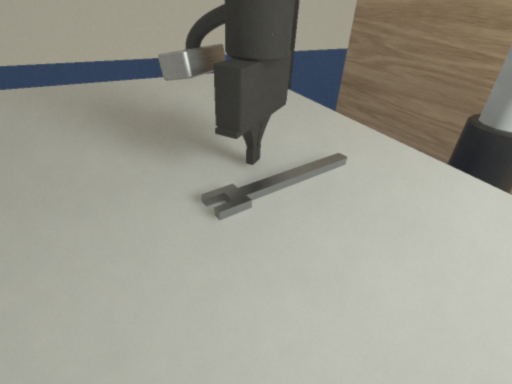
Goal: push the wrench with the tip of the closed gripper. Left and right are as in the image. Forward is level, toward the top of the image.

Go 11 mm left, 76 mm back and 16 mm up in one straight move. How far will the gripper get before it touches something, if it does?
All the way
